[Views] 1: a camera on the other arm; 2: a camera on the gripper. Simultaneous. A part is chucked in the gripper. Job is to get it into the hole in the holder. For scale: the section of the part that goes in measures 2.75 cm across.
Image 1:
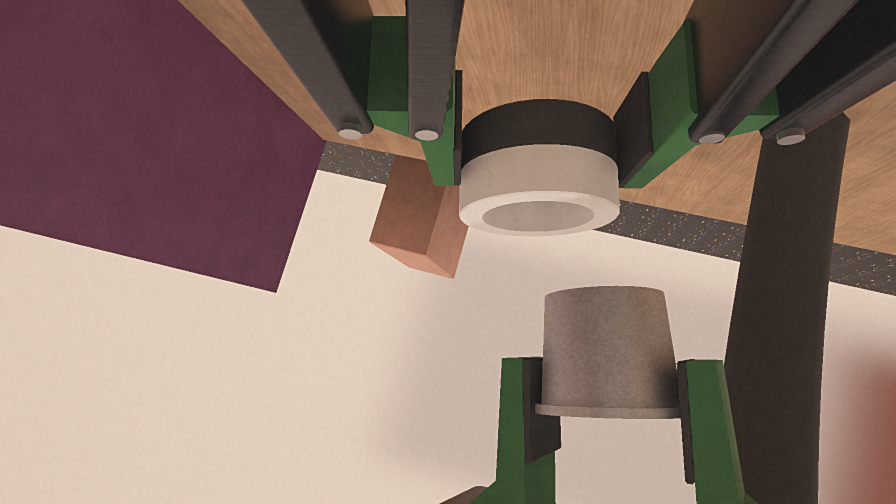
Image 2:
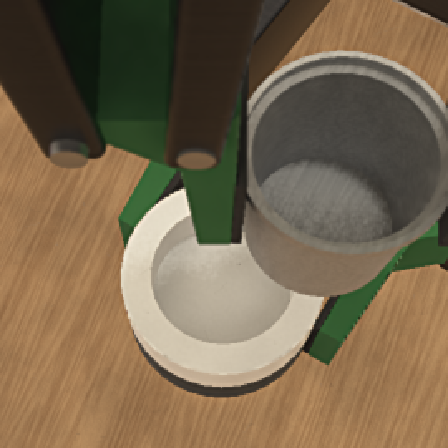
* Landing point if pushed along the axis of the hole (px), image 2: (305, 267)
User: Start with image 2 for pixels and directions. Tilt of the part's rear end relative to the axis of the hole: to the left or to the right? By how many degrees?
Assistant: 1° right
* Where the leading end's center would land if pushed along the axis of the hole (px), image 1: (599, 207)
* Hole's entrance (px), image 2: (222, 274)
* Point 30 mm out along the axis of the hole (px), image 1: (538, 330)
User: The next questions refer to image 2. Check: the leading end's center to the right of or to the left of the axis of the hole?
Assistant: Right
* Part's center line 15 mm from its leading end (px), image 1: (606, 359)
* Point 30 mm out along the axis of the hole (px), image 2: (226, 214)
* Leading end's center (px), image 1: (602, 296)
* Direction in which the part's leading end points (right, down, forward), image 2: [0.00, 0.26, 0.97]
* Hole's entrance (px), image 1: (537, 217)
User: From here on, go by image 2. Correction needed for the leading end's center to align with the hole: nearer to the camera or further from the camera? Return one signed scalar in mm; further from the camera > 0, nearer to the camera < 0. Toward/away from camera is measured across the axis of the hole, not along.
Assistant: -4.7
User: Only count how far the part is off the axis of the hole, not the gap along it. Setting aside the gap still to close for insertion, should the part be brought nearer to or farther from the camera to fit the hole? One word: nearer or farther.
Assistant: nearer
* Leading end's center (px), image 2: (319, 225)
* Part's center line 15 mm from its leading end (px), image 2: (334, 186)
